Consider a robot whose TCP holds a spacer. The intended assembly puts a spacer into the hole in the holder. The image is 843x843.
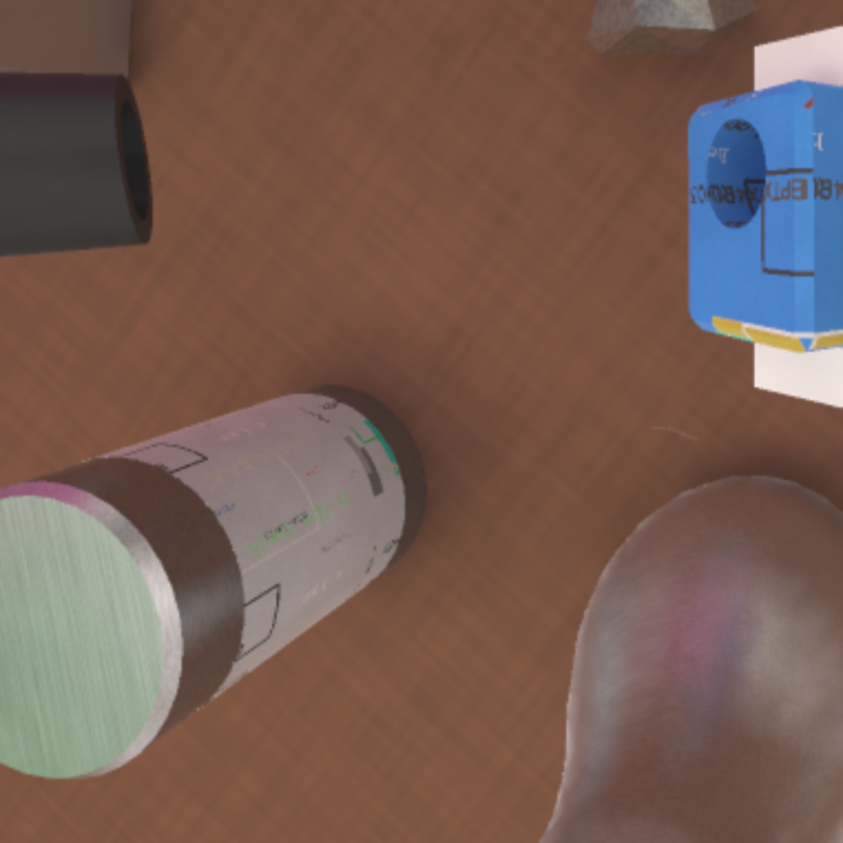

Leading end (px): (135, 160)
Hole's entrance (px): (734, 173)
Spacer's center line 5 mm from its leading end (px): (52, 163)
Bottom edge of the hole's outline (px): (732, 228)
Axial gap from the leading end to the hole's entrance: 64 mm
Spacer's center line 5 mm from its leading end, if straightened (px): (51, 157)
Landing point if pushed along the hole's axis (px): (752, 182)

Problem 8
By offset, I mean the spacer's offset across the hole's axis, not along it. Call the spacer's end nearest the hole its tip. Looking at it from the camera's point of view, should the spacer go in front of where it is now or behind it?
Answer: behind

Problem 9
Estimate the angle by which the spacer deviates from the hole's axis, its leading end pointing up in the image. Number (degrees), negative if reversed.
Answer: 6

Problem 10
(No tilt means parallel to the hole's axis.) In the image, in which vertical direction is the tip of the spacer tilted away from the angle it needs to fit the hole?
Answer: Up
